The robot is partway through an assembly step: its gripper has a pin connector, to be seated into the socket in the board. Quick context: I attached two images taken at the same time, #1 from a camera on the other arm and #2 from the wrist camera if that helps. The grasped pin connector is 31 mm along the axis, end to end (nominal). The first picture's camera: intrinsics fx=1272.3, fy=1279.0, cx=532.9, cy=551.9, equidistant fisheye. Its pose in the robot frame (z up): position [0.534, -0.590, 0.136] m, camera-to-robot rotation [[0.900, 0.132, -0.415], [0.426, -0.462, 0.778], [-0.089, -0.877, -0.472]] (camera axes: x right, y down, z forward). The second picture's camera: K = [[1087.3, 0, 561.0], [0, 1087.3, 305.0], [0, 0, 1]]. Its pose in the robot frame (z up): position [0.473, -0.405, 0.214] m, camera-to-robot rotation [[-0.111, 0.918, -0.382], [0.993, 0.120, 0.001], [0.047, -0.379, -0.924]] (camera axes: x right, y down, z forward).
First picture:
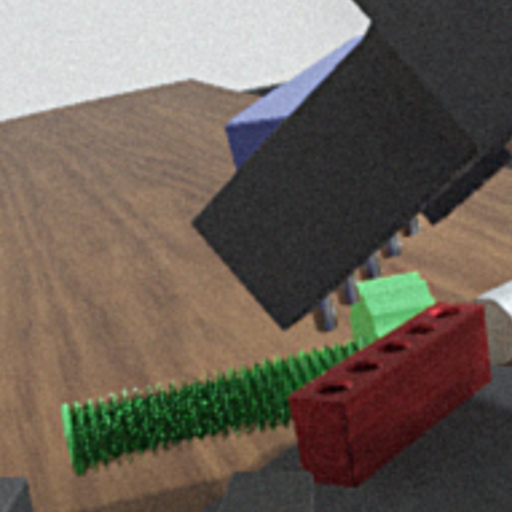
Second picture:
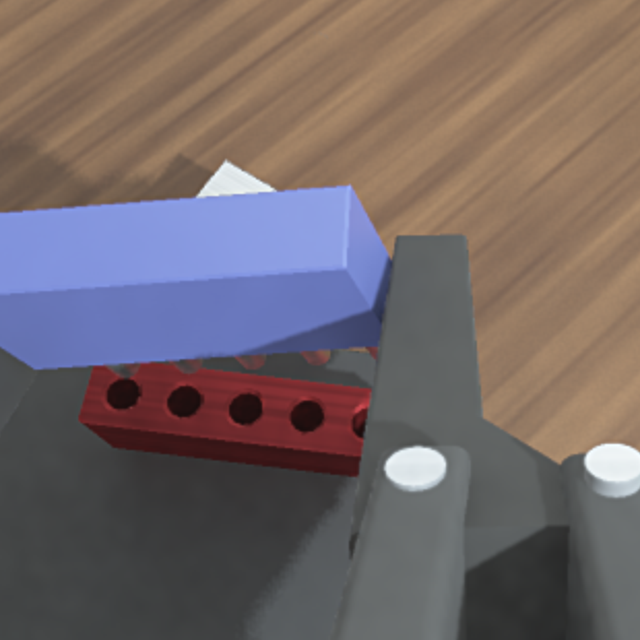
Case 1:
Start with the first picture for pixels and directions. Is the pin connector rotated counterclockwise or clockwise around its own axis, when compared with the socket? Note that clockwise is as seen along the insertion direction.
Counterclockwise

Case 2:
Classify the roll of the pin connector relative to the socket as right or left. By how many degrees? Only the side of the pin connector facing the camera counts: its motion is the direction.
8° right

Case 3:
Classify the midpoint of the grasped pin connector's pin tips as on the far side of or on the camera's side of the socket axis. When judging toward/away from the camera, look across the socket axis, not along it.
Far side

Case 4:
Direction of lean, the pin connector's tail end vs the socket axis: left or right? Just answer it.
Left

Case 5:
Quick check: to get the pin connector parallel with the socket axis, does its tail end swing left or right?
Right

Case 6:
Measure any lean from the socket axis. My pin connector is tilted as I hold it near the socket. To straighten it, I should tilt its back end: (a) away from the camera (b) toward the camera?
a

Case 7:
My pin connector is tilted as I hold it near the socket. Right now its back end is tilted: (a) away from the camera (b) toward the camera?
b

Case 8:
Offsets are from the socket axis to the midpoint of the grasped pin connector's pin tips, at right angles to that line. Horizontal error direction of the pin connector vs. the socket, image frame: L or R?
L

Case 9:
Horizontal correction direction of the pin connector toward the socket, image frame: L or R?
R

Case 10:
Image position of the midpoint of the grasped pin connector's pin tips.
(371,276)

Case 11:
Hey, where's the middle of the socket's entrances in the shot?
(393,346)

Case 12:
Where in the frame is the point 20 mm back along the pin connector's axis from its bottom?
(341,147)

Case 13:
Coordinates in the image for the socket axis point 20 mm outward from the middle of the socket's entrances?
(375,212)

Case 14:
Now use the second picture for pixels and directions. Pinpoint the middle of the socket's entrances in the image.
(244,407)

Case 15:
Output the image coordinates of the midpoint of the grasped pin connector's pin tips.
(254,357)

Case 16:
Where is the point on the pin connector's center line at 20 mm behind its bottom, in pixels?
(186,289)

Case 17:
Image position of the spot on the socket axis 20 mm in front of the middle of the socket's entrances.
(205,355)

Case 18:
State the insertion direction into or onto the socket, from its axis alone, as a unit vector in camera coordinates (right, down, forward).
[-0.05, 0.38, 0.92]

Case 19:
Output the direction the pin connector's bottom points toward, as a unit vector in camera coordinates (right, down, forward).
[0.10, 0.40, 0.91]

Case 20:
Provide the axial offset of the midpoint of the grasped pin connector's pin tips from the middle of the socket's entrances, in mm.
10

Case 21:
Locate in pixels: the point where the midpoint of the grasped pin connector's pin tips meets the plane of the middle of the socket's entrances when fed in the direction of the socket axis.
(270,382)

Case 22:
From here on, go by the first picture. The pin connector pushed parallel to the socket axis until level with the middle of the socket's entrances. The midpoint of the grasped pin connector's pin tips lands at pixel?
(380,339)
